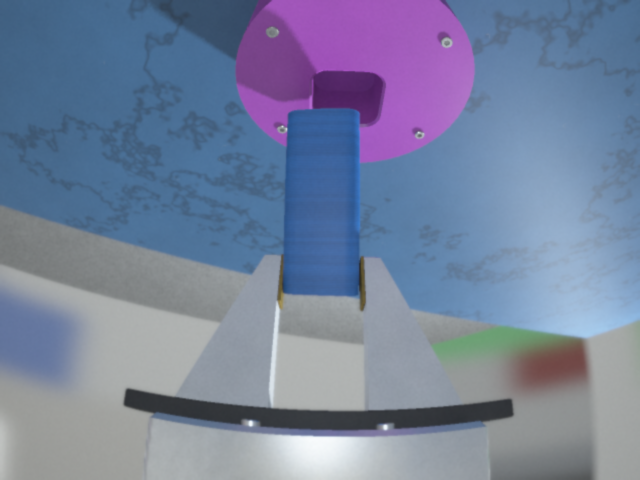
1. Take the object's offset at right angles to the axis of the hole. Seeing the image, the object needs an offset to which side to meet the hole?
The right
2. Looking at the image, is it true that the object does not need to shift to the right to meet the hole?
No
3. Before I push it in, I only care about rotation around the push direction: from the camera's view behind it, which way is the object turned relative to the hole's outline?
Counterclockwise
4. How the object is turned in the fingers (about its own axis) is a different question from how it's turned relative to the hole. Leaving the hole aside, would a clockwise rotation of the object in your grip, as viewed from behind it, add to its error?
No
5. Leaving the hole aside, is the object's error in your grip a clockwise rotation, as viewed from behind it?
No
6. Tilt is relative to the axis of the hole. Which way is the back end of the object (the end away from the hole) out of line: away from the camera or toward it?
Away from the camera
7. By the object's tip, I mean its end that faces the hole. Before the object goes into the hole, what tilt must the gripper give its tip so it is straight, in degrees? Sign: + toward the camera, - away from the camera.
-27°
